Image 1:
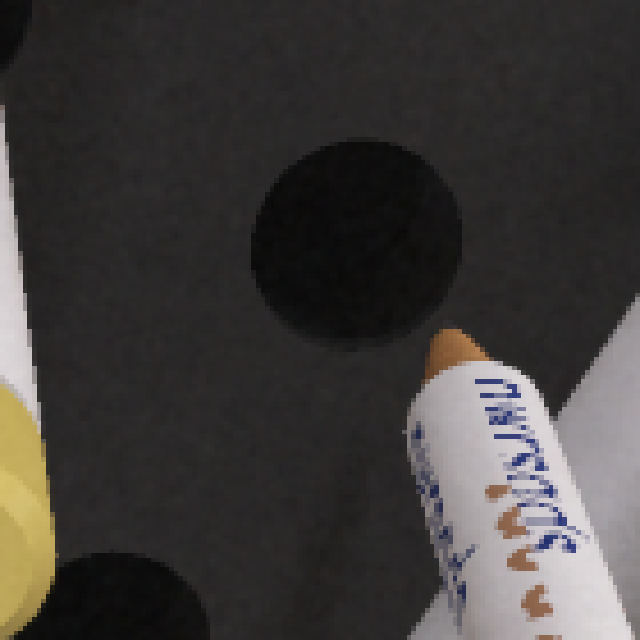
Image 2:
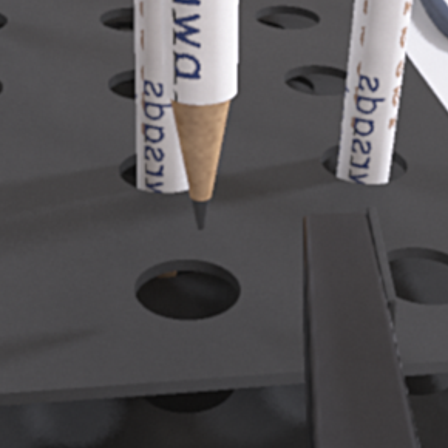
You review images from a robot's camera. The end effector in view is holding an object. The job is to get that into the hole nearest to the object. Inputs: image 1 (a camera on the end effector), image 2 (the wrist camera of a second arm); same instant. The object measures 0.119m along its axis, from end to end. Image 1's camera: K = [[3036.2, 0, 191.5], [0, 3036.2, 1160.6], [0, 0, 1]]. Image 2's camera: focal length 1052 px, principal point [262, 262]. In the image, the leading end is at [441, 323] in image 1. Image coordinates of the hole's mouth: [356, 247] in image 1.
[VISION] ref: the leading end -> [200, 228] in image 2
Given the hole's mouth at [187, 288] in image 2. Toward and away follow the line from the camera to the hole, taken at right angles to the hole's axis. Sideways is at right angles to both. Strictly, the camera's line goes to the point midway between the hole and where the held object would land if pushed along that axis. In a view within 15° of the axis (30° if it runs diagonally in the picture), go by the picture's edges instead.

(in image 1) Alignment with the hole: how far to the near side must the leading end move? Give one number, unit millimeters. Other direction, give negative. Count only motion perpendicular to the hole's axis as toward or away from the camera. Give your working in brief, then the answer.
Image 1: leading end at [441, 323], hole at [356, 247]
Image 2: leading end at [200, 228], hole at [187, 288]
Let g be the gap along the axis, d the offset away from image 1's camera, and s the offset to the right in image 1
s ≈ 3.1 mm
In image 1 it looks 6.6 mm out along the axis: 0.34 g + 0.94 d - 0.02 s = 6.6
In image 2 it looks 7.6 mm out along the axis: 0.82 g - 0.51 d - 0.27 s = 7.6
Solving: g = 12.0 mm, d = 2.7 mm
So: +2.7
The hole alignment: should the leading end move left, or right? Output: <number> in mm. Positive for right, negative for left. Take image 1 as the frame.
-3.1
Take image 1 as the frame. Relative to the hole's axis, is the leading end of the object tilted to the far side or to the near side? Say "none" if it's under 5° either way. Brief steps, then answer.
Leading end at [441, 323]
30 mm back along its center line: [500, 504]
If it were straight, that would be at [522, 503]
The difference has a component of 8.3 px to the near side
At about 16.08 px/mm, that's 8.3 / 16.08 = 0.5 mm
Its tail end leans asin(0.5 / 30) = 1° that way, so its leading end points to the far side
So: none
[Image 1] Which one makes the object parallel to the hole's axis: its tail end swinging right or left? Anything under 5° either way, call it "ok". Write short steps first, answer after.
Leading end at [441, 323]
30 mm back along its center line: [500, 504]
If it were straight, that would be at [522, 503]
The difference has a component of 20.1 px left
At about 17.82 px/mm, that's 20.1 / 17.82 = 1.1 mm
Its tail end leans asin(1.1 / 30) = 2° that way, so its leading end points right
So: ok
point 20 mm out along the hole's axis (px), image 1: [398, 350]
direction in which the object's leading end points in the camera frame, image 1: [-0.05, -0.57, 0.82]
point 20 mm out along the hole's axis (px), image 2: [189, 158]
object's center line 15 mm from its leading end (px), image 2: [200, 119]
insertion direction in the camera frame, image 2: [-0.05, 0.83, 0.55]
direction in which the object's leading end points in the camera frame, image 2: [-0.03, 0.85, 0.53]
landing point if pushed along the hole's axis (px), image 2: [198, 305]
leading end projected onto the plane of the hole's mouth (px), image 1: [414, 262]
